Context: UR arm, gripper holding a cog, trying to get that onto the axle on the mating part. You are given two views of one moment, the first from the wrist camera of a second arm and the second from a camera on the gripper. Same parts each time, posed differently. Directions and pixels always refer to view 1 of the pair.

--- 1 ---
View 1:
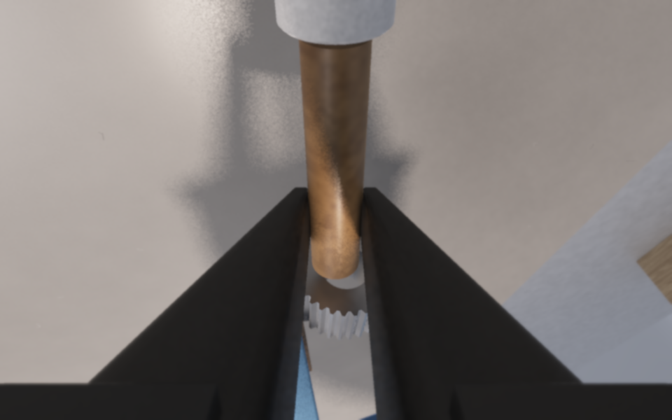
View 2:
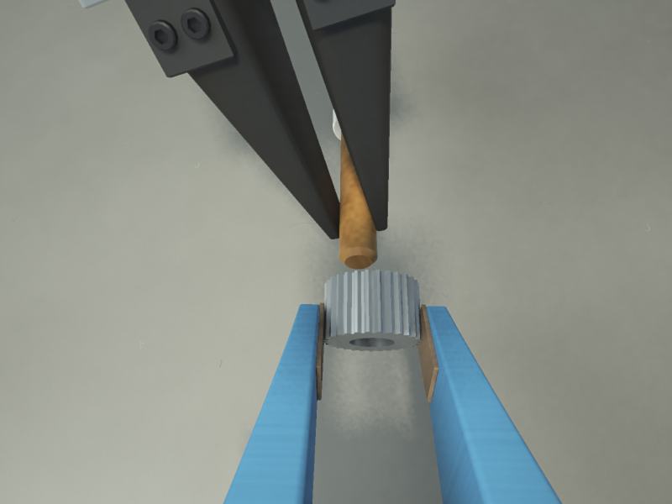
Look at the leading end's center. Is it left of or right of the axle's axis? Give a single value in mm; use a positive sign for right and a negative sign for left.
2.6
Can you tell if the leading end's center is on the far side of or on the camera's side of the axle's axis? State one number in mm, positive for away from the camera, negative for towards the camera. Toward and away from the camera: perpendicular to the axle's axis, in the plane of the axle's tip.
4.4
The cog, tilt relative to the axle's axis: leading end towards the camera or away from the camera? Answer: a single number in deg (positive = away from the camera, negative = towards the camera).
-10
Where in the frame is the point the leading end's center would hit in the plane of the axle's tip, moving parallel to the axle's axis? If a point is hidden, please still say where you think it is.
(346,251)

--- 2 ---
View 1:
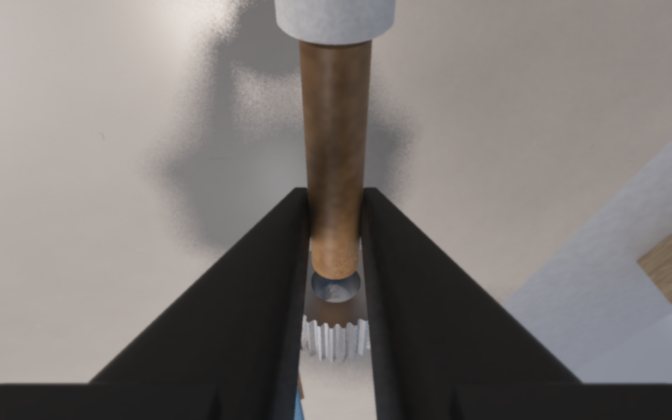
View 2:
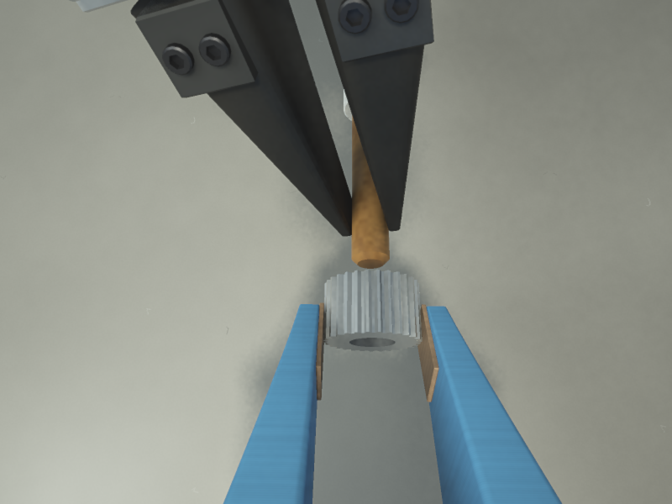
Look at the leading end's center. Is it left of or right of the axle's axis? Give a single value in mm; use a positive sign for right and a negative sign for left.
0.1
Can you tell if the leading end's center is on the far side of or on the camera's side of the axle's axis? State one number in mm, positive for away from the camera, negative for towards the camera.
0.1
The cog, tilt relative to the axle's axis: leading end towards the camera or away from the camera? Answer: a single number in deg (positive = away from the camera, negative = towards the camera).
0
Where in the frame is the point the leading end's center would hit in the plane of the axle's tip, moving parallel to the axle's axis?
(335,264)

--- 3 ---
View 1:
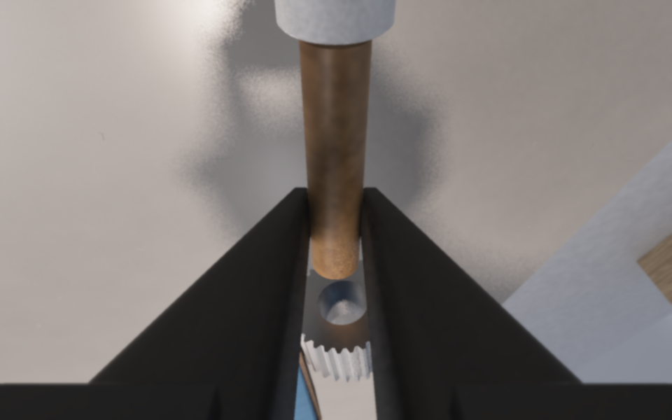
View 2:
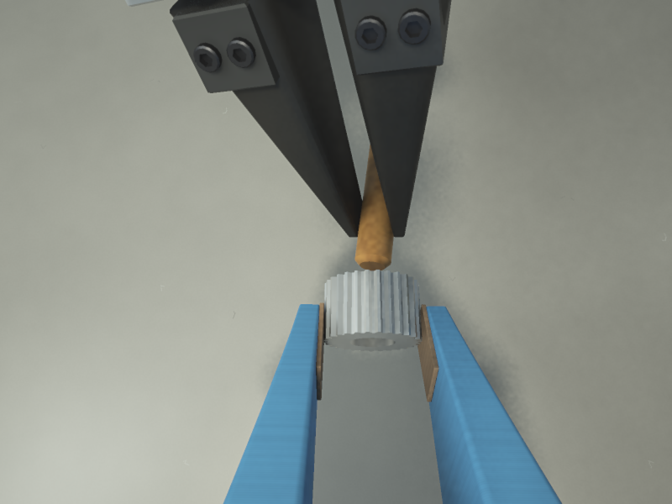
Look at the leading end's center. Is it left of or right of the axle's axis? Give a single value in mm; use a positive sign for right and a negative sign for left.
1.9
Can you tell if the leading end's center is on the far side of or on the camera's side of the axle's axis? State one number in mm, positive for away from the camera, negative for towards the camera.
-5.2
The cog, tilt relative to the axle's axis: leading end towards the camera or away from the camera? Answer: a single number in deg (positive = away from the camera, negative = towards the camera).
-2
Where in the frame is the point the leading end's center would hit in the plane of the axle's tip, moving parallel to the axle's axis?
(343,281)

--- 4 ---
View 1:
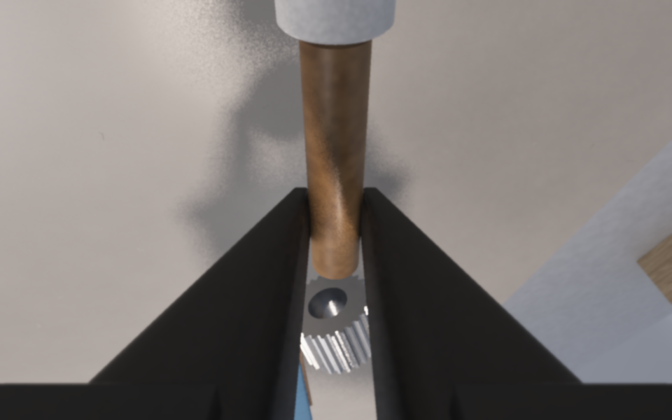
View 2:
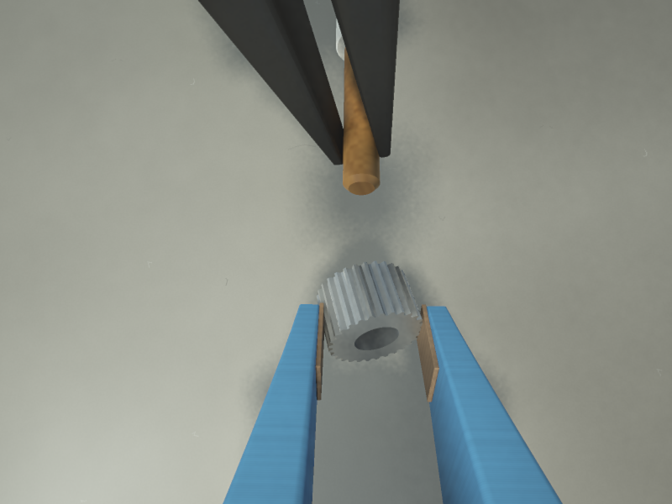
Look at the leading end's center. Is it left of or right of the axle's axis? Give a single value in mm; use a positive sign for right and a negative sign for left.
-2.4
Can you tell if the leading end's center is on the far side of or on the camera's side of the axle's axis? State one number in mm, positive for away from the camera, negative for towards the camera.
9.1
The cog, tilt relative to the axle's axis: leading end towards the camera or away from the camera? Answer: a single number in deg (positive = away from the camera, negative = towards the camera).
11
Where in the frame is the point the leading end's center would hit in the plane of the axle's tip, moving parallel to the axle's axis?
(325,238)

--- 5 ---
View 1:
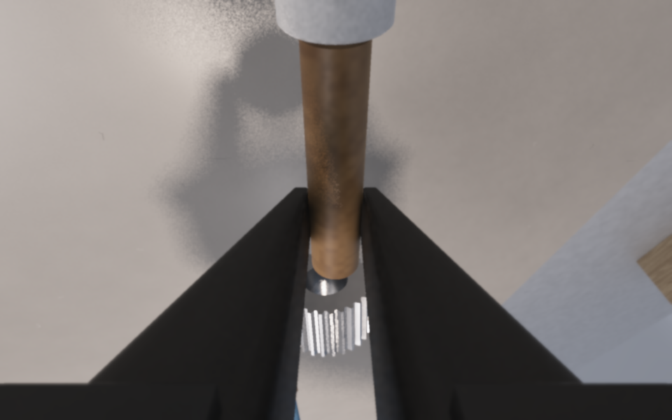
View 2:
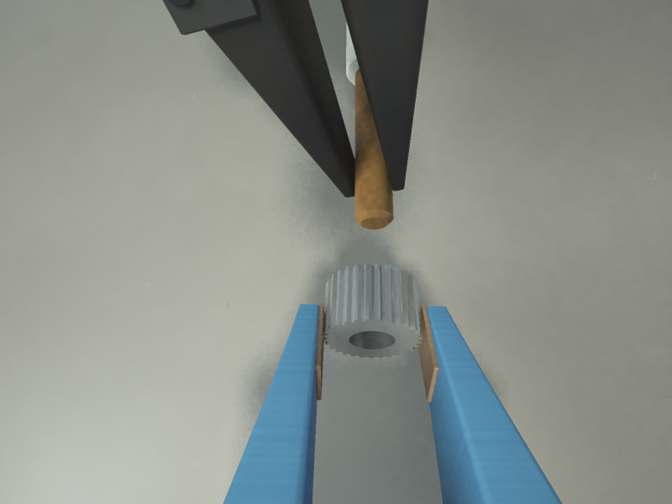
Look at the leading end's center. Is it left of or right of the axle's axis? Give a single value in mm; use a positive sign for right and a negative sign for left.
-2.7
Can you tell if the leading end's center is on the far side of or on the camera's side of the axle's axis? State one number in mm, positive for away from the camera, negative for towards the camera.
8.6
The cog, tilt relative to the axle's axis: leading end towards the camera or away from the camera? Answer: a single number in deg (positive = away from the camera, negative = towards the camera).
11
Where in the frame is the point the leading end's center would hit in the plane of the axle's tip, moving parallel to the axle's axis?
(324,239)
